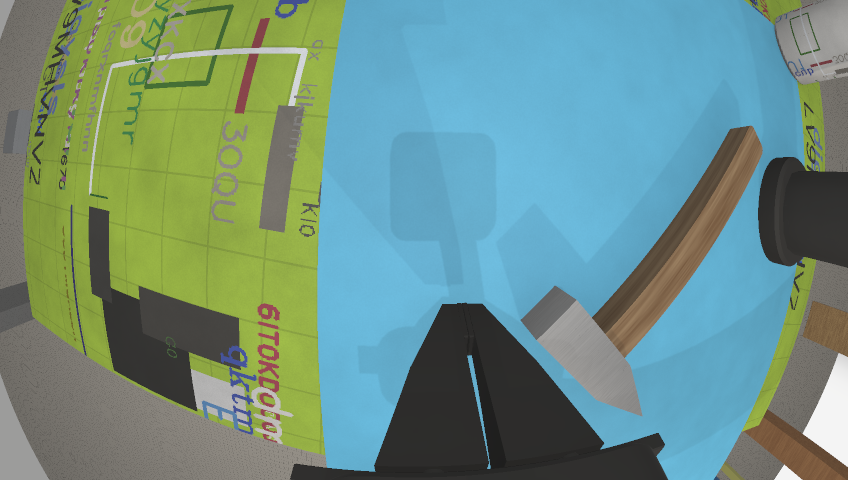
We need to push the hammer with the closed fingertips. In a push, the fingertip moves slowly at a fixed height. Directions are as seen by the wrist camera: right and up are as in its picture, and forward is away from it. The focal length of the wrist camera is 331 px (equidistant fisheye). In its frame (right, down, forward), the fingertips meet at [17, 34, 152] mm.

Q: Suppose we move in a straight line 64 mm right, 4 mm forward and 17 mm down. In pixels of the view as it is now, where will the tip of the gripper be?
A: [579, 336]

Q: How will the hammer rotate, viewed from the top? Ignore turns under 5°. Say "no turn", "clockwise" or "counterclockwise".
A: no turn

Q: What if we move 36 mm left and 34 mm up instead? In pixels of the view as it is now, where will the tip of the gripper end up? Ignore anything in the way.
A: [384, 239]

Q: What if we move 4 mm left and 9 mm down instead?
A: [451, 329]

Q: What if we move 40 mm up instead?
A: [461, 227]
